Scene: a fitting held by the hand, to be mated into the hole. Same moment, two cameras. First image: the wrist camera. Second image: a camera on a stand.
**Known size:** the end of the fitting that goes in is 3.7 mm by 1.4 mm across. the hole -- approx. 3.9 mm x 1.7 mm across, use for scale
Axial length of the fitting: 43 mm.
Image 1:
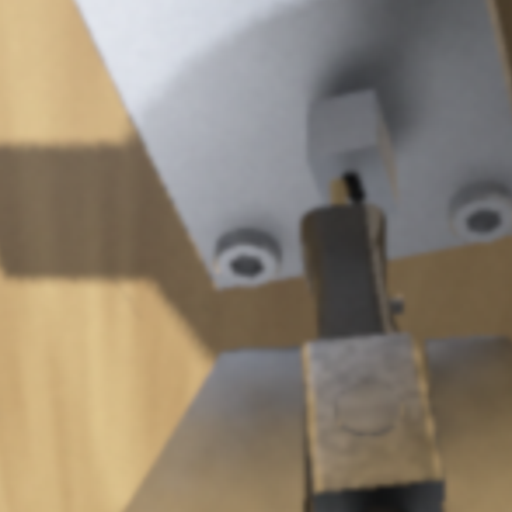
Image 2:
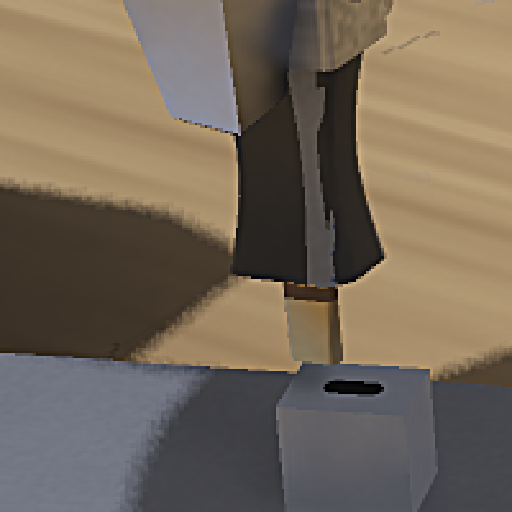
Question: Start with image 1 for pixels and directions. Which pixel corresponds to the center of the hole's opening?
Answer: (353, 186)

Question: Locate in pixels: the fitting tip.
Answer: (337, 193)

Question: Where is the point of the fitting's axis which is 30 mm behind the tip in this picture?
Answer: (375, 492)

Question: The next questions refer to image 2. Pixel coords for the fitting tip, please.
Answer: (317, 358)

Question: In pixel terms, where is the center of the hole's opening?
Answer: (353, 387)

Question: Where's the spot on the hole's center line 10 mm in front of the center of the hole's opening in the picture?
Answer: (341, 248)

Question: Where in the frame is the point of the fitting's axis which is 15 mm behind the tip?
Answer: (295, 137)

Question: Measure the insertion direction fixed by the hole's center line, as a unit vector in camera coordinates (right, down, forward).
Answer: [0.03, 0.91, 0.41]

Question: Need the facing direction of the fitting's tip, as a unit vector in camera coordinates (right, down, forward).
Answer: [0.05, 0.95, 0.32]

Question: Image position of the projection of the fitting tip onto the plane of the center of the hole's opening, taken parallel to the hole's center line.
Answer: (320, 393)

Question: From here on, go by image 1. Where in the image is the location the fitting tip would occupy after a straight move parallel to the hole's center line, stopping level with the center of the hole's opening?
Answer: (337, 173)

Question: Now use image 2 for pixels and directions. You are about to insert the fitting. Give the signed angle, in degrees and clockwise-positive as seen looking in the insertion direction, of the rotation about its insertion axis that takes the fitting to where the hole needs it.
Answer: -12°

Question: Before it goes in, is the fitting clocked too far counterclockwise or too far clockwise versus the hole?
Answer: clockwise

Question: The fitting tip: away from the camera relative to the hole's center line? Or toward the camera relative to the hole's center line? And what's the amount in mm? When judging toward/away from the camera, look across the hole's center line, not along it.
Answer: toward, 0.3 mm

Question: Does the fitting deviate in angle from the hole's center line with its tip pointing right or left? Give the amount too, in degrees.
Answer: right, 1°

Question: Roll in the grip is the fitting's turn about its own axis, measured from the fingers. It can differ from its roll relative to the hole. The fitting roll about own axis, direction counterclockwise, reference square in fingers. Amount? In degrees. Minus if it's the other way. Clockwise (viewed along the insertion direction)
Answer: 0

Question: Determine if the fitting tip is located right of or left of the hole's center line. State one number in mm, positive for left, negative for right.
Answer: 2.1

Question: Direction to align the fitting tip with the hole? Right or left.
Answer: right

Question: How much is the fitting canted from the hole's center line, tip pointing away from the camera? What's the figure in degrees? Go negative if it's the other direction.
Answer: -6

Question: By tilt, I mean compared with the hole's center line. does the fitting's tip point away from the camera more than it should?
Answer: no

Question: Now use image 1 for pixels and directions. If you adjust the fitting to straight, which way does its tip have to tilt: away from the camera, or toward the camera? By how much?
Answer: Toward the camera, 4 degrees

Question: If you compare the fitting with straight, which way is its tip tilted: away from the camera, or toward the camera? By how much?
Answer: Away from the camera, 4 degrees
